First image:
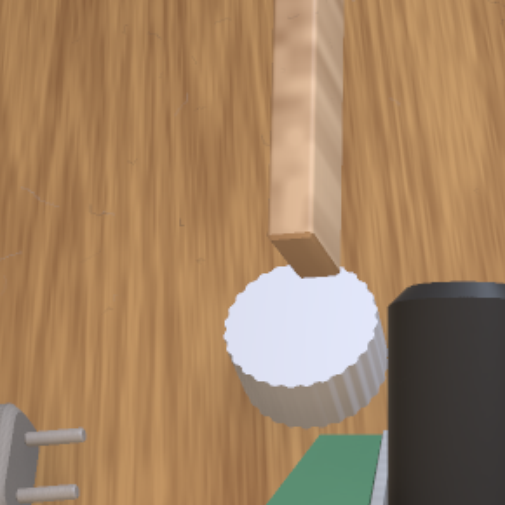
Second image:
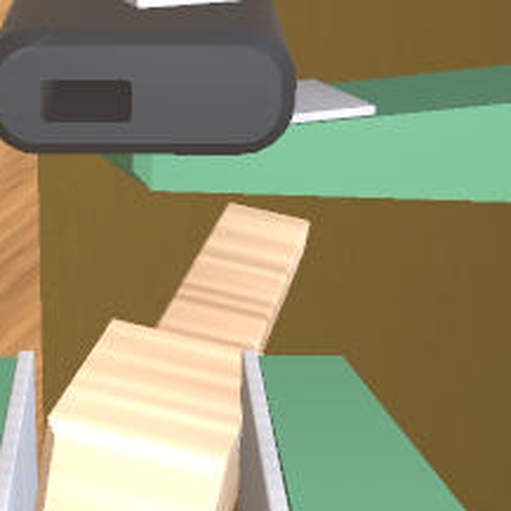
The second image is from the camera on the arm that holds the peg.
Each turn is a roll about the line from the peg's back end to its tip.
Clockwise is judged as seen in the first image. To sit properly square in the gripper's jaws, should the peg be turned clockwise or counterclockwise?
clockwise

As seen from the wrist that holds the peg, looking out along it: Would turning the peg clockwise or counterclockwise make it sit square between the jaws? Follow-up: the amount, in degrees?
9° counterclockwise

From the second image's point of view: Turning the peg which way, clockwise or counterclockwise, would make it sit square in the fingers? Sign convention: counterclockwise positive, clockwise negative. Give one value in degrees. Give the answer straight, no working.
9
